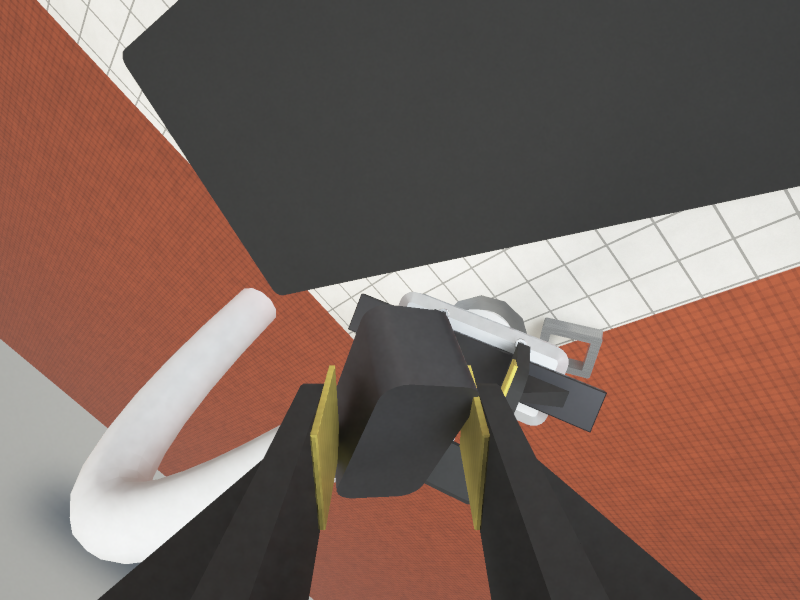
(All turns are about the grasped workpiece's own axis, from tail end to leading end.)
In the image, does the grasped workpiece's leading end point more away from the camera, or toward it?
Away
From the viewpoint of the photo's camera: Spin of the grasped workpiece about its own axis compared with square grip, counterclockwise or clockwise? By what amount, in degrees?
18.8 degrees clockwise
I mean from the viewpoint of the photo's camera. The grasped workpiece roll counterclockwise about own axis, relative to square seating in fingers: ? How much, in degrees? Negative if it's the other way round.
-18.8
